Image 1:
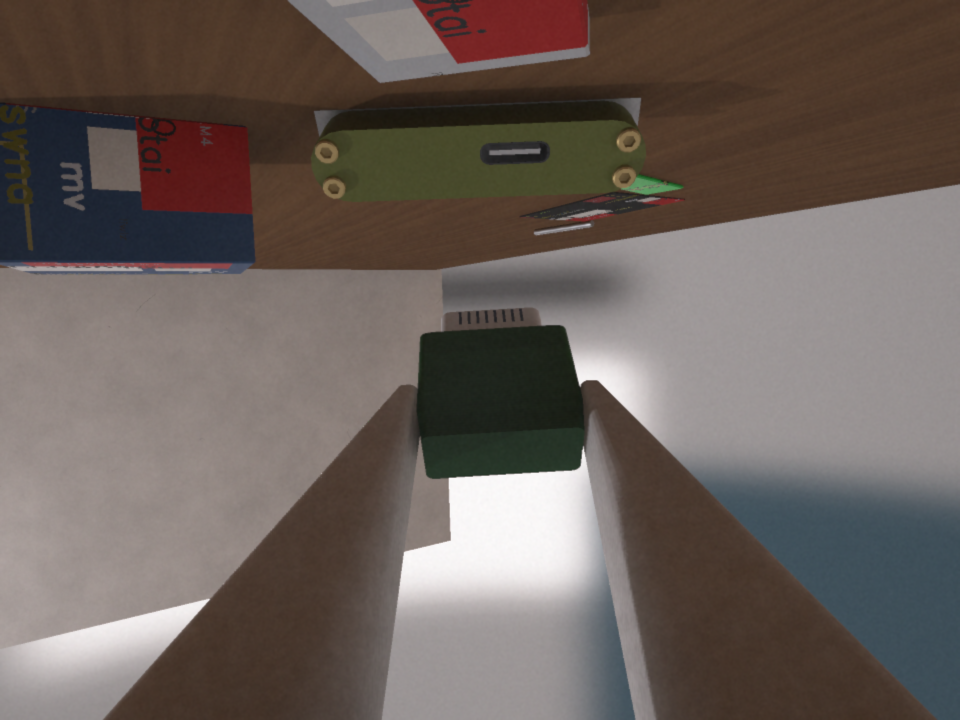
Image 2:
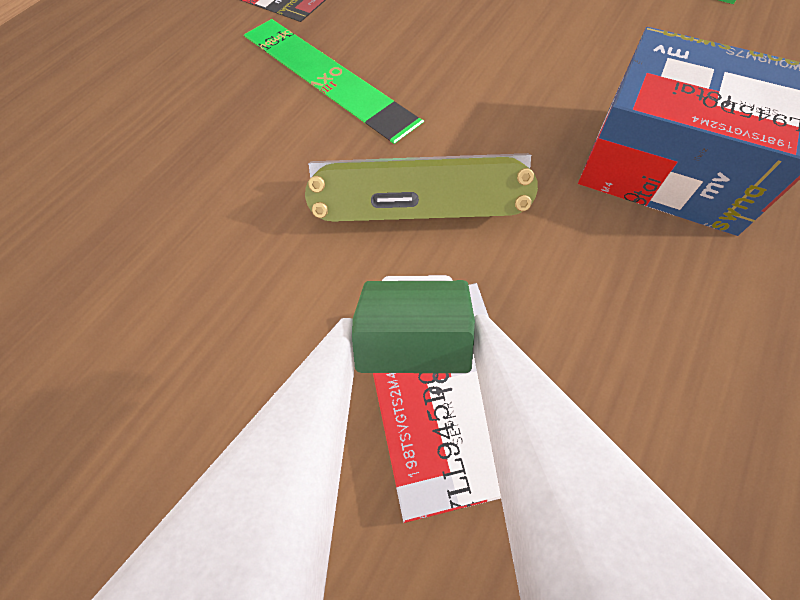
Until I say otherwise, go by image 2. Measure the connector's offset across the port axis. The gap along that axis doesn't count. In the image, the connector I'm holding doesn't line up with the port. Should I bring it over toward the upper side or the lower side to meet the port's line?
upper
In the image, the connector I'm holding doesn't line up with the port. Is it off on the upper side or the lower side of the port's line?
lower
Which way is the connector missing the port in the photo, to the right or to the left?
It's missing it to the right.
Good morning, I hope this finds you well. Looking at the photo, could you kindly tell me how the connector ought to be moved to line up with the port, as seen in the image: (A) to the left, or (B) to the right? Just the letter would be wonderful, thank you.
A
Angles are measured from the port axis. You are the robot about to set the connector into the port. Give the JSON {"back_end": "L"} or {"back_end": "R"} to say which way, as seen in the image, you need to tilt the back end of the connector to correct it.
{"back_end": "R"}
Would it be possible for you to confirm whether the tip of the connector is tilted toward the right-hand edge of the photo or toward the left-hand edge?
It is tilted toward the right-hand edge.
